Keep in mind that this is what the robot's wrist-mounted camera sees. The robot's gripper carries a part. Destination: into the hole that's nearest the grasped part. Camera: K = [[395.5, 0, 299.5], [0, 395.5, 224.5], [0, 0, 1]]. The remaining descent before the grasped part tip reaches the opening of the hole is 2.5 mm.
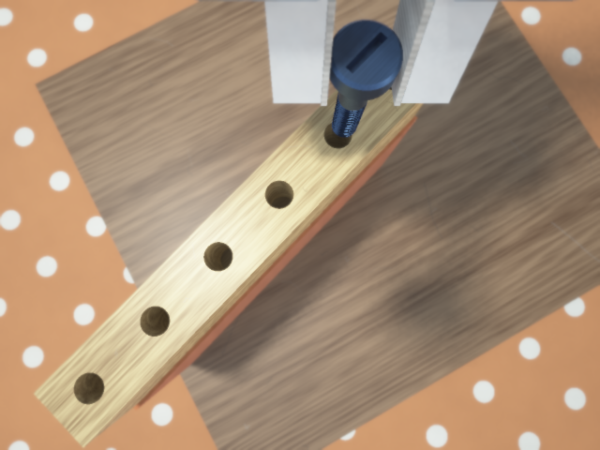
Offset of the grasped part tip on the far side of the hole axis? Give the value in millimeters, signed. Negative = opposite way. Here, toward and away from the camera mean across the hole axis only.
2

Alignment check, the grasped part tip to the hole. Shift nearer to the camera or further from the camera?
nearer

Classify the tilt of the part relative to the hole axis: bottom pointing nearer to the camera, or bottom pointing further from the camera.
further

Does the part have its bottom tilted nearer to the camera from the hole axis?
no

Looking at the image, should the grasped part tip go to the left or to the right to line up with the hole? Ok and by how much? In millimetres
left, 1 mm

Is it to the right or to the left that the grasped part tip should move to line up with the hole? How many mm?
left, 1 mm
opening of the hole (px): x=338, y=134
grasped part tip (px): x=344, y=125
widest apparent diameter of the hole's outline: 28 px
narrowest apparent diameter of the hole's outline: 27 px
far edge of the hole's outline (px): x=341, y=121
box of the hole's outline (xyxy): [323, 121, 352, 148]
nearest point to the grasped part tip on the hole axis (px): x=338, y=132
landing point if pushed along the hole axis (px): x=343, y=128
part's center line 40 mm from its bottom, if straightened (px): x=365, y=55
